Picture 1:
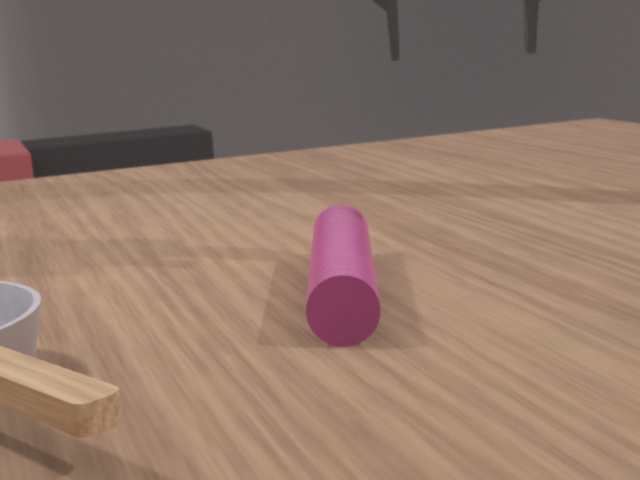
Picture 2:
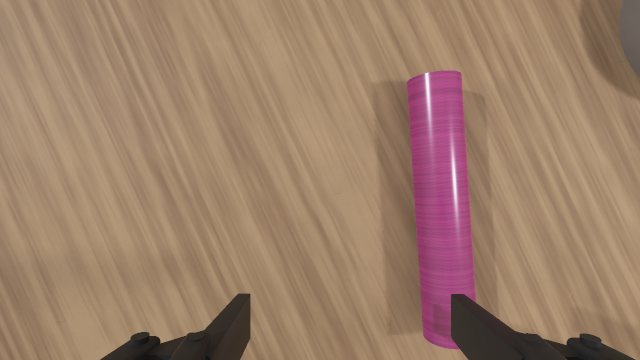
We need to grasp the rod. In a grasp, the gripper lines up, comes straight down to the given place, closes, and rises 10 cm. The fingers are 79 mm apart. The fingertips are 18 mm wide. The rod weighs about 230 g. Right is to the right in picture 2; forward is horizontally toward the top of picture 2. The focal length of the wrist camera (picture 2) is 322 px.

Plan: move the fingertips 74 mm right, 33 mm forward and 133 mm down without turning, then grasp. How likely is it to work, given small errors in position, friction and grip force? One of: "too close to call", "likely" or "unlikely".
likely

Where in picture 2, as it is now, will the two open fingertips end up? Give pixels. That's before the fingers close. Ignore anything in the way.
(379, 204) and (478, 204)
